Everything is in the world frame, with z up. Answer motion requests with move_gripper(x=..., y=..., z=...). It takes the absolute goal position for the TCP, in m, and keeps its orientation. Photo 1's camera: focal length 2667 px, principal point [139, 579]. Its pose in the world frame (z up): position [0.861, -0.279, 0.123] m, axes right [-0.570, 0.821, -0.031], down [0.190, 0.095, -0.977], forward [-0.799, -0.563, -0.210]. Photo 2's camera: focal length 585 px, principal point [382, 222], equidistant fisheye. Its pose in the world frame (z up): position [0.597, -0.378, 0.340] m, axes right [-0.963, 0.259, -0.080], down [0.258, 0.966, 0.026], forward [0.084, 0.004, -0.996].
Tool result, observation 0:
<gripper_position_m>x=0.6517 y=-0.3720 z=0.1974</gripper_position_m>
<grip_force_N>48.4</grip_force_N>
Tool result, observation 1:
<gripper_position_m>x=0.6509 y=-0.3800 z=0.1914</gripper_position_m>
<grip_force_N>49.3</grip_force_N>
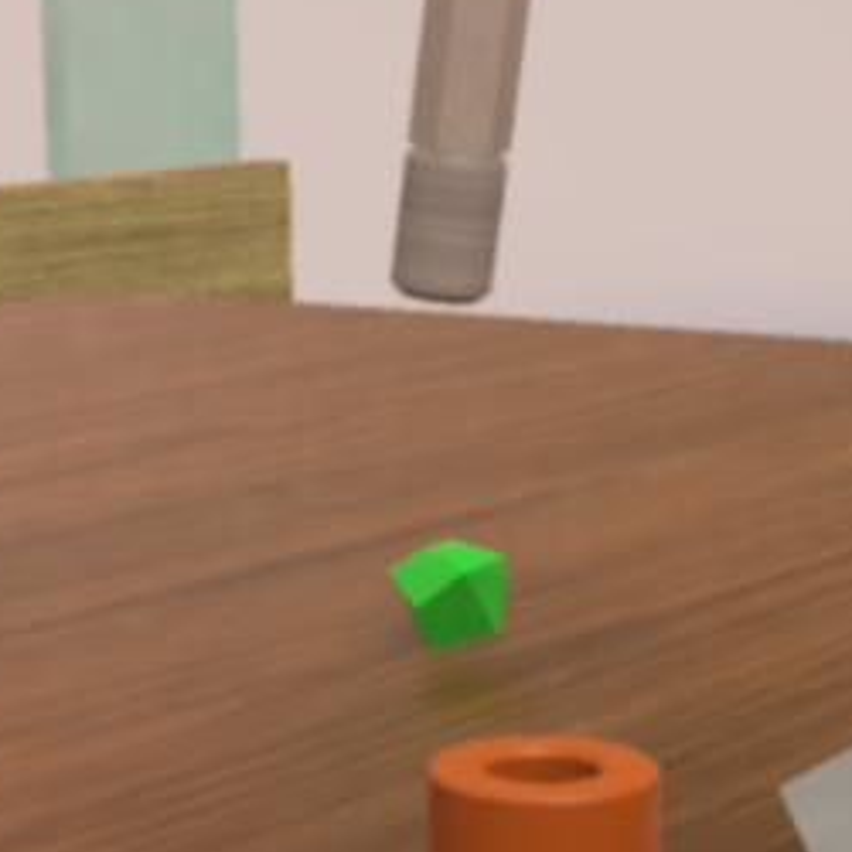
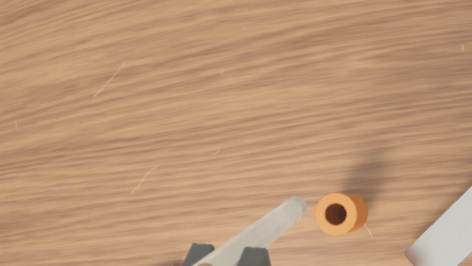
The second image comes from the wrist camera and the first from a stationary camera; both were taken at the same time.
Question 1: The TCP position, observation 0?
x=0.6517 y=-0.3720 z=0.1974

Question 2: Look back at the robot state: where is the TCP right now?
x=0.6509 y=-0.3800 z=0.1914

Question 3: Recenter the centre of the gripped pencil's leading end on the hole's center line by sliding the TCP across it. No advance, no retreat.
move_gripper(x=0.6427, y=-0.3738, z=0.1914)

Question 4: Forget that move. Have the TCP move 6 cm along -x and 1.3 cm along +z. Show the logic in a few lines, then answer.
Now at x=0.6509 y=-0.3800 z=0.1914
Move by x=-0.0600 y=0.0000 z=0.0130
x: 0.6509 - 0.0600 = 0.5909
y: -0.3800 + 0.0000 = -0.3800
z: 0.1914 + 0.0130 = 0.2044
Answer: move_gripper(x=0.5909, y=-0.3800, z=0.2044)
